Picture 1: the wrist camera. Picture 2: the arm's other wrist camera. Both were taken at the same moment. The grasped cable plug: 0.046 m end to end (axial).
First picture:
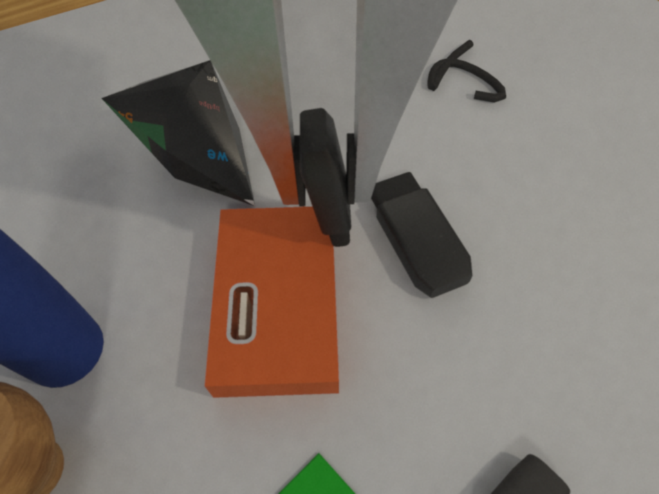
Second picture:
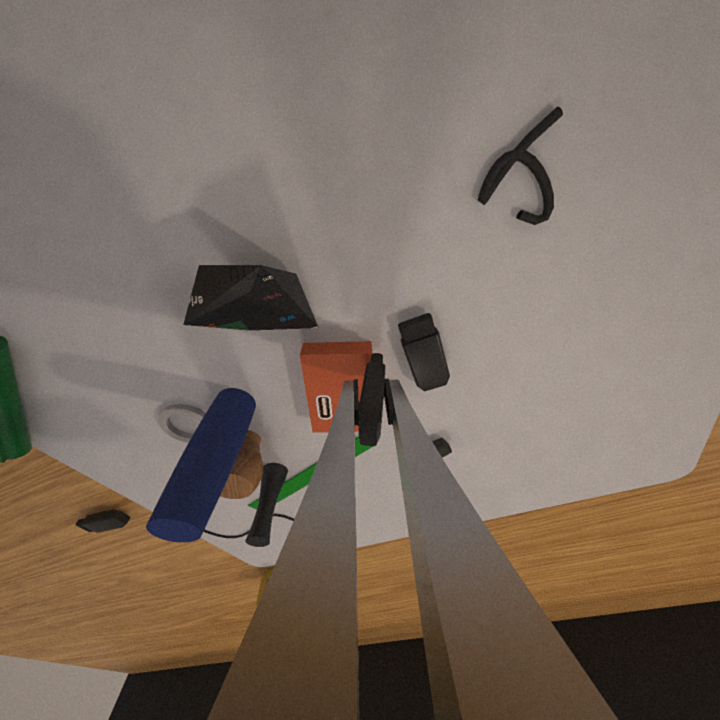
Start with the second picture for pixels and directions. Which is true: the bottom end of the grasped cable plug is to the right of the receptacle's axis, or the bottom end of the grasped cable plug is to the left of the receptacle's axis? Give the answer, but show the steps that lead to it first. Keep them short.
Leading end at (377, 366), receptacle at (324, 407)
Gap along the axis ≈ 0.7 mm
Pushed straight in, it lands at (376, 365)
Its miss has a component of 52.1 px right
Scale that way ≈ 1.74 px/mm
Offset = 52.1 / 1.74 = 29.9 mm
So: Right

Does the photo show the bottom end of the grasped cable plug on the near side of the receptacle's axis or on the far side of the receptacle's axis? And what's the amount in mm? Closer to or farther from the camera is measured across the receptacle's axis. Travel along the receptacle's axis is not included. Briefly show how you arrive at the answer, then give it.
The second picture: leading end at (377, 366), receptacle at (324, 407)
The first picture: leading end at (340, 224), receptacle at (242, 312)
Let g be the gap along the axis, d the offset away from the second picture's camera, and s the offset to the right in the second picture
s ≈ 29.9 mm
In the second picture it looks -24.5 mm out along the axis: 0.71 g + 0.7 d - 0.09 s = -24.5
In the first picture it looks 15.2 mm out along the axis: 0.43 g - 0.82 d - 0.37 s = 15.2
Solving: g = 0.6 mm, d = -31.7 mm
So: 31.7 mm to the near side

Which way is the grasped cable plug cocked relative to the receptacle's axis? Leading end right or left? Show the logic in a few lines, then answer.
Leading end at (377, 366)
30 mm back along its center line: (371, 405)
If it were straight, that would be at (382, 405)
The difference has a component of 10.0 px left
At about 2.21 px/mm, that's 10.0 / 2.21 = 4.5 mm
Its back end leans asin(4.5 / 30) = 9° that way, so its leading end points right
So: Right

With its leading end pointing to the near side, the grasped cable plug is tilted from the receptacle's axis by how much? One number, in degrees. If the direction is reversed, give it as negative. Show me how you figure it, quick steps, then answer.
Leading end at (377, 366)
30 mm back along its center line: (371, 405)
If it were straight, that would be at (382, 405)
The difference has a component of 0.8 px to the far side
At about 1.61 px/mm, that's 0.8 / 1.61 = 0.5 mm
Its back end leans asin(0.5 / 30) = 1° that way, so its leading end points to the near side
So: 1

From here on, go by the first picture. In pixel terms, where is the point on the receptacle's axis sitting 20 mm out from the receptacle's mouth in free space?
(231, 282)

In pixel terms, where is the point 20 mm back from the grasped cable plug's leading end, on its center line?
(330, 189)

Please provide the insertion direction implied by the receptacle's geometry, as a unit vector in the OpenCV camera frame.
[0.02, 0.51, 0.86]

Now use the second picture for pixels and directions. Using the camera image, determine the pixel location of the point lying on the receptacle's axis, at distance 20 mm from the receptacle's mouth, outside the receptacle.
(321, 433)

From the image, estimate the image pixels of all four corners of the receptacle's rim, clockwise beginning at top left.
(317, 396), (328, 396), (330, 417), (320, 418)

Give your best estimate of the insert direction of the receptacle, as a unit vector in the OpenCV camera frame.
[-0.01, -0.59, 0.81]

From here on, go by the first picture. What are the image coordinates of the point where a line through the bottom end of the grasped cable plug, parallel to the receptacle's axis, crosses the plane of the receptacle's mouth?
(340, 225)
